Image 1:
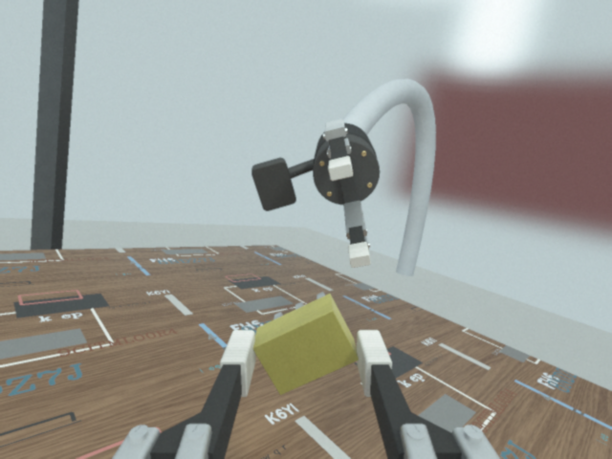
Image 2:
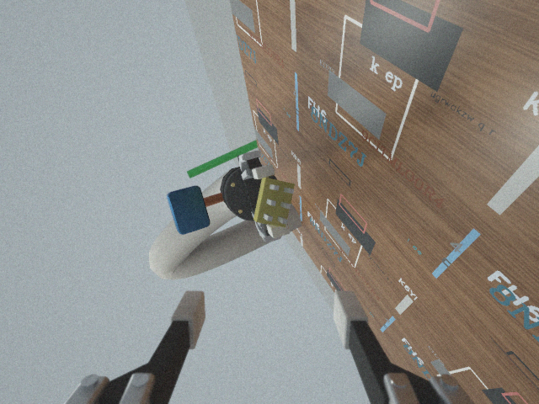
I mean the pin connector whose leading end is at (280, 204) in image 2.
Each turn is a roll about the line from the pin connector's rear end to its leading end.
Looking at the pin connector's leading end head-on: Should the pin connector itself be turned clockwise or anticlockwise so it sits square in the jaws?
Anticlockwise
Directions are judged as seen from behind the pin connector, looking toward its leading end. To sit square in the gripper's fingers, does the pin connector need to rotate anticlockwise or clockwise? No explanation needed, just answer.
Clockwise
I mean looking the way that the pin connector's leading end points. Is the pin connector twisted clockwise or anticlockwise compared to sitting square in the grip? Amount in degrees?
27° anticlockwise
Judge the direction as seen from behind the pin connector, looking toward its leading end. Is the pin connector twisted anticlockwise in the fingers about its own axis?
Yes
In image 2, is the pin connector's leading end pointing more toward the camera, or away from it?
Toward
